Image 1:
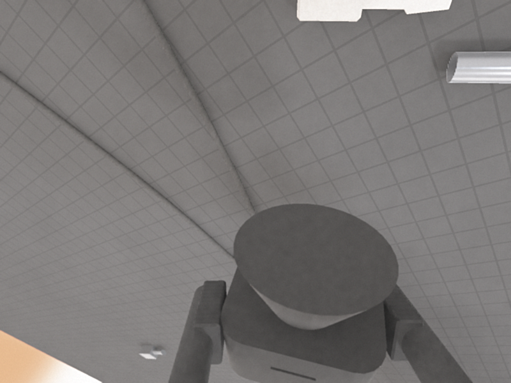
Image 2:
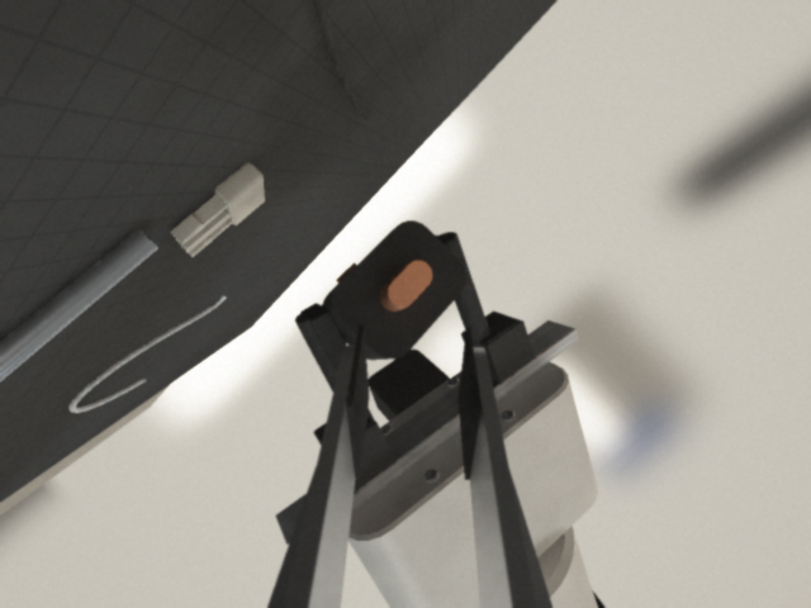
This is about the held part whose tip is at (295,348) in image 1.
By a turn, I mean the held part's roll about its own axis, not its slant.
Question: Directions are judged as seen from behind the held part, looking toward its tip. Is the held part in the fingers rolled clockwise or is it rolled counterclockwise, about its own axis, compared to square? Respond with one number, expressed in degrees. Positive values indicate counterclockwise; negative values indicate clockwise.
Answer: -15
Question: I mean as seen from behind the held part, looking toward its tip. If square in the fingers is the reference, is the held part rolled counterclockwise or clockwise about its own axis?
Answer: clockwise
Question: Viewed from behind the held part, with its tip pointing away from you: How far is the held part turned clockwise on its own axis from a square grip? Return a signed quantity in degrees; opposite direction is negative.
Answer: +15
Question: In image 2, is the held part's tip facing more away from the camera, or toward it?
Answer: toward
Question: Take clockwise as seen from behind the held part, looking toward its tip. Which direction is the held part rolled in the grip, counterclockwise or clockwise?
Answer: clockwise
